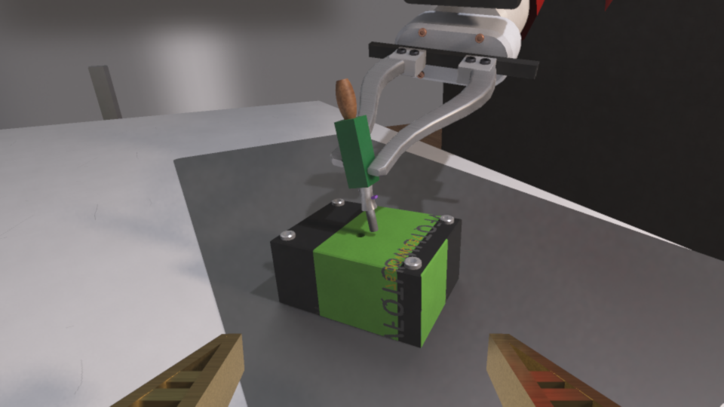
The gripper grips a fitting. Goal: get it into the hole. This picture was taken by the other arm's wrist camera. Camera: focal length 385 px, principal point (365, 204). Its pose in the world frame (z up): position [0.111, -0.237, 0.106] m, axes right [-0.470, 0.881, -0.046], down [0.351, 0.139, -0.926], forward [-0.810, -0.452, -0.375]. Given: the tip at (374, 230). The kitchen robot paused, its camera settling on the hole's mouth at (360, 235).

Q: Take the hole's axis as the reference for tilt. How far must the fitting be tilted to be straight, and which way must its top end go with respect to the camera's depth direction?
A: 5 degrees, top end toward the camera
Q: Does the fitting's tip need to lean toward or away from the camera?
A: It needs to lean away from the camera.
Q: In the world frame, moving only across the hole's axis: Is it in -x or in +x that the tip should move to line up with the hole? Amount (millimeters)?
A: +x, 2.2 mm
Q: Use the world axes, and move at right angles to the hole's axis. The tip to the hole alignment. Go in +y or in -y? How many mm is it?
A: -y, 5.6 mm
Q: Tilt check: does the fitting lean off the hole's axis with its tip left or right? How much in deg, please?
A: right, 9°
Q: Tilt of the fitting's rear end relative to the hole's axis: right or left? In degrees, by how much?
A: left, 9°
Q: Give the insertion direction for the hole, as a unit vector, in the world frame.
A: [0.00, 0.00, -1.00]
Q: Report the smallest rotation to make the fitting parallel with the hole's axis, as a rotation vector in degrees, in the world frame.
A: [-10, 0, 0]
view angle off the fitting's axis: 70°
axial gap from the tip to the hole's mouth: 2.4 mm
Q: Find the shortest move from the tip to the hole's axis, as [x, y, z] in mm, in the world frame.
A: [2.2, -5.6, 0.0]
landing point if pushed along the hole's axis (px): (374, 235)
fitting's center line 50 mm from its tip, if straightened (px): (369, 110)
